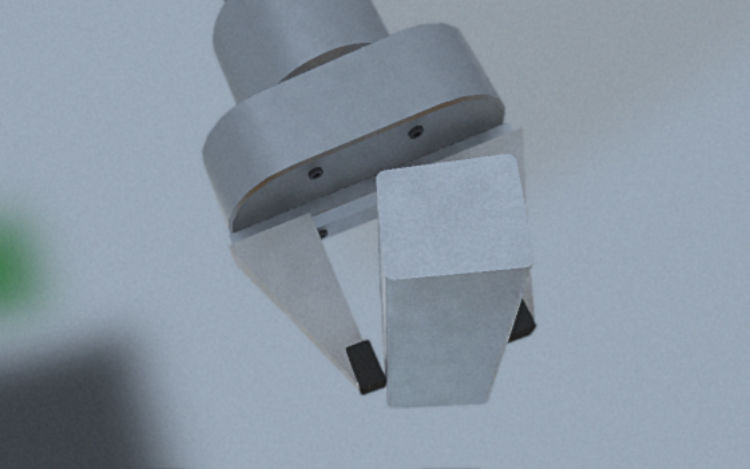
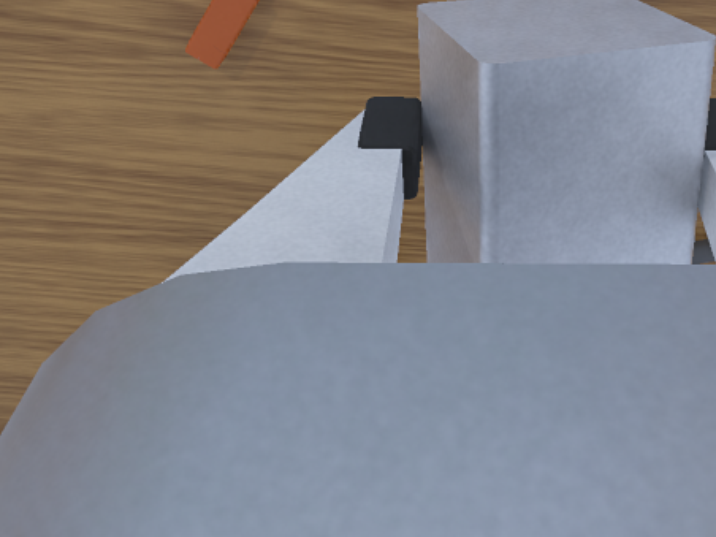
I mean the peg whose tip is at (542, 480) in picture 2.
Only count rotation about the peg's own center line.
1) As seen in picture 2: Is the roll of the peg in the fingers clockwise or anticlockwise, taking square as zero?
Anticlockwise

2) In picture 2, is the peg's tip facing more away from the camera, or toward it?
Away

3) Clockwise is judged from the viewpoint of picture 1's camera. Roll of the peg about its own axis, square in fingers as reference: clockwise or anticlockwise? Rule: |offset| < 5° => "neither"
Clockwise
